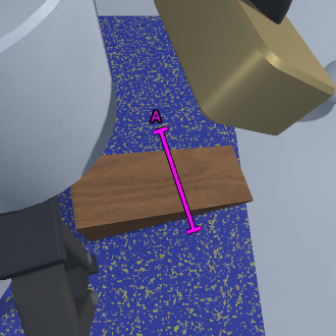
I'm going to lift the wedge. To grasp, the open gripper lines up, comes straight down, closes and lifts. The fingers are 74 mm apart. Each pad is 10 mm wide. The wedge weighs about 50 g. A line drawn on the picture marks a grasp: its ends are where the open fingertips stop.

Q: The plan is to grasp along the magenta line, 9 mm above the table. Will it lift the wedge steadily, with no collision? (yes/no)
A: yes
